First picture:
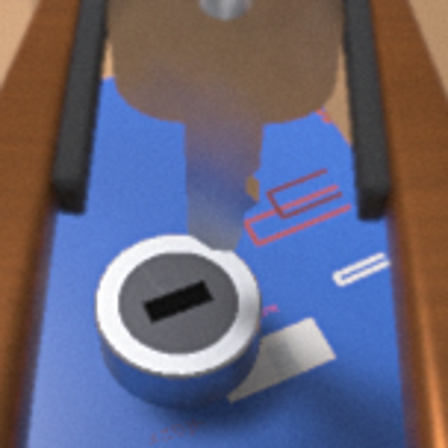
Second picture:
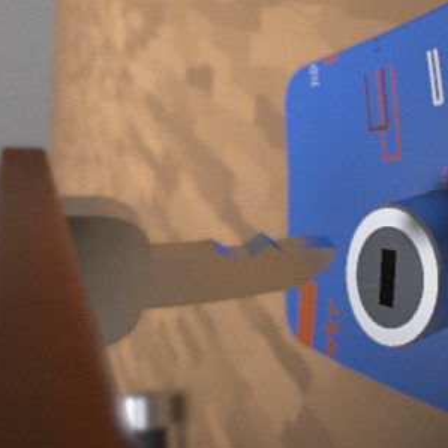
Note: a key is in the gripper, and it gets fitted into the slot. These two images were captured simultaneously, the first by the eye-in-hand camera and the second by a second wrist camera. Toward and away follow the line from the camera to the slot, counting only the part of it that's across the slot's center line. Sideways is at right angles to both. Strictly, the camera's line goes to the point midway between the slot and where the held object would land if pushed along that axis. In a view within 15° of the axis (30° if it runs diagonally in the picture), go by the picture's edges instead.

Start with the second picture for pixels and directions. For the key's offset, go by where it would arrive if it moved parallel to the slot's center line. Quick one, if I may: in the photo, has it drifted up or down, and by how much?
Up, 5 mm

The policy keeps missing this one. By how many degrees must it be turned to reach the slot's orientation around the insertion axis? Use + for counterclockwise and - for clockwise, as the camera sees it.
26°

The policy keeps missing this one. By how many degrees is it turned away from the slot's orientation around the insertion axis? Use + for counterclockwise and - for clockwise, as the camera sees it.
-26°

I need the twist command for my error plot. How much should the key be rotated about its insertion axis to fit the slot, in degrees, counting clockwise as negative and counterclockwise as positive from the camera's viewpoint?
26°
